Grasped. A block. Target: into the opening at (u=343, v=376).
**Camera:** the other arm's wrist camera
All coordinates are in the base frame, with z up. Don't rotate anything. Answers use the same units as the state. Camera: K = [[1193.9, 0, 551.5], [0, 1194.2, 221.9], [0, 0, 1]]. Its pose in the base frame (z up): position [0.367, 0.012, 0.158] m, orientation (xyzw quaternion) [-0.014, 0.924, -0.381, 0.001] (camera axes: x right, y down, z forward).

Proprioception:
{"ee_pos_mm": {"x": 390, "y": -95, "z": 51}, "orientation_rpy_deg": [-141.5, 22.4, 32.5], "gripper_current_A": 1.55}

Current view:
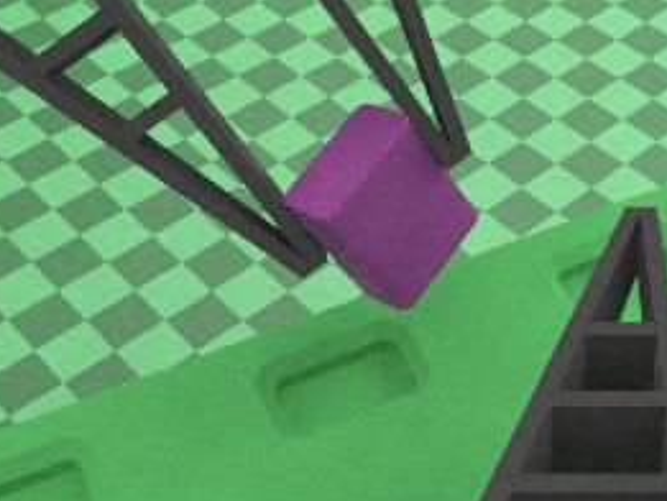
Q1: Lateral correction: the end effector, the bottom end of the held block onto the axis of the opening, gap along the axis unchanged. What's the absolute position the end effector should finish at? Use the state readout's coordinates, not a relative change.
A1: {"x": 400, "y": -83, "z": 51}
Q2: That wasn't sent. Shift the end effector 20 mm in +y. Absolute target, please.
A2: {"x": 390, "y": -75, "z": 51}
